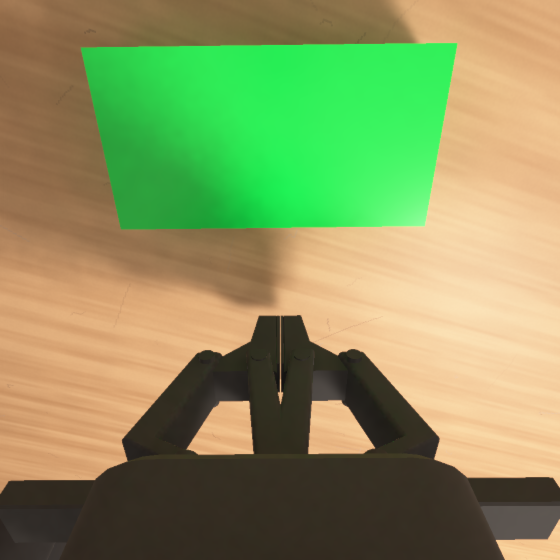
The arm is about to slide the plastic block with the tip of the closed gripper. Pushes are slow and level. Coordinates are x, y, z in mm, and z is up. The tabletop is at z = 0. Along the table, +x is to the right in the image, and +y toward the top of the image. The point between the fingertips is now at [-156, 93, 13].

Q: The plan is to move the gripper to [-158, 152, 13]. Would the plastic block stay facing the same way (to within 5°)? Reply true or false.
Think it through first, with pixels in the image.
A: The push goes from [280, 329] to [270, 158].
In the image, it goes mostly up.
The center of mass is at [271, 138].
The push's line passes through the center of mass.
Pushing up, through the center of mass, slides it with almost no turn.
Answer: true
